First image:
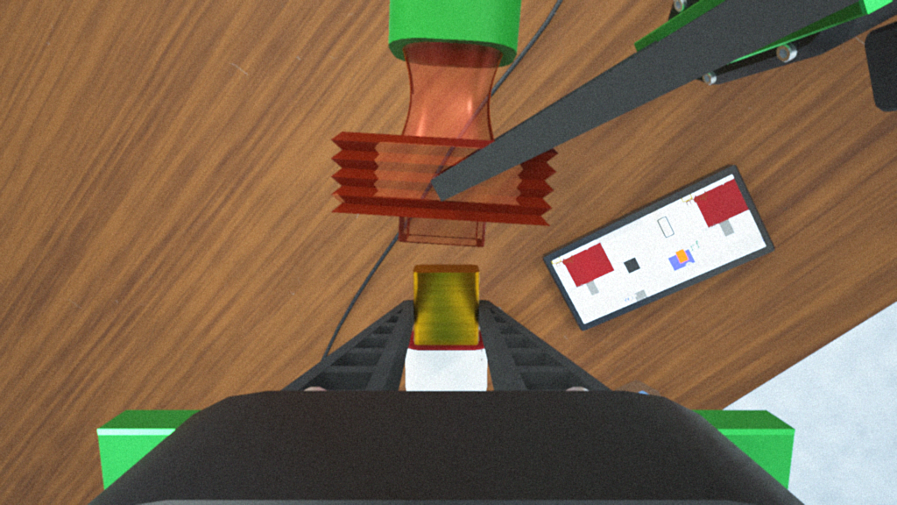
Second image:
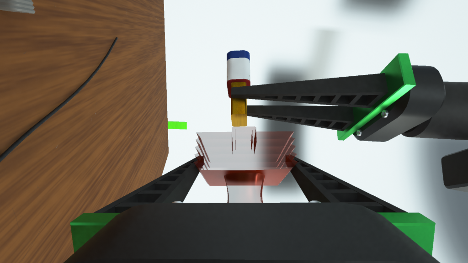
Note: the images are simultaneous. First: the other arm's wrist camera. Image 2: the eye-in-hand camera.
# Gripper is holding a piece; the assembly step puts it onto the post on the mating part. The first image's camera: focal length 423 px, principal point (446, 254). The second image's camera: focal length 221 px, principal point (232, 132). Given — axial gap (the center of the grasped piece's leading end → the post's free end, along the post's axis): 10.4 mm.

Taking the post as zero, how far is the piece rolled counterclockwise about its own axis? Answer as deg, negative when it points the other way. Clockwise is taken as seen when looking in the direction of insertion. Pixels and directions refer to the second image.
-2
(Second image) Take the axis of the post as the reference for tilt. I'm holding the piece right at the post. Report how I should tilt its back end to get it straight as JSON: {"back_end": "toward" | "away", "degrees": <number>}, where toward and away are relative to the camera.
{"back_end": "away", "degrees": 3}
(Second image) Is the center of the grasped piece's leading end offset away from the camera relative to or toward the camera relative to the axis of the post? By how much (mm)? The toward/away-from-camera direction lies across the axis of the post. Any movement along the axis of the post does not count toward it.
Away, 1.4 mm
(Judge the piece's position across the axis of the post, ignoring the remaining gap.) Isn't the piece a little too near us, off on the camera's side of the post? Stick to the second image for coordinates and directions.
No
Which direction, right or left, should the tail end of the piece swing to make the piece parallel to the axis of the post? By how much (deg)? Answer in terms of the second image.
0°
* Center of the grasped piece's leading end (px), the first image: (442, 240)
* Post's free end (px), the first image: (446, 268)
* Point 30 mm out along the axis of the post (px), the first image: (446, 180)
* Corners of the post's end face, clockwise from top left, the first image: (414, 264), (477, 264), (480, 272), (412, 272)
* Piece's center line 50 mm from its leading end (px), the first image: (451, 81)
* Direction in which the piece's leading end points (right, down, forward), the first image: [-0.06, 0.98, 0.21]
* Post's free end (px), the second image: (239, 120)
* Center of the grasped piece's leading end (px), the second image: (243, 134)
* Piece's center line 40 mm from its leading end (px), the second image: (244, 190)
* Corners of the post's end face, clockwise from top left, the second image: (230, 114), (247, 114), (246, 126), (232, 126)
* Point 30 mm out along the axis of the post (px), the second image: (239, 160)
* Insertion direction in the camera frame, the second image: [0.00, -0.93, 0.35]
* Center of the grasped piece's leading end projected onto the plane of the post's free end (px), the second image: (243, 121)
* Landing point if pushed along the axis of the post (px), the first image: (442, 270)
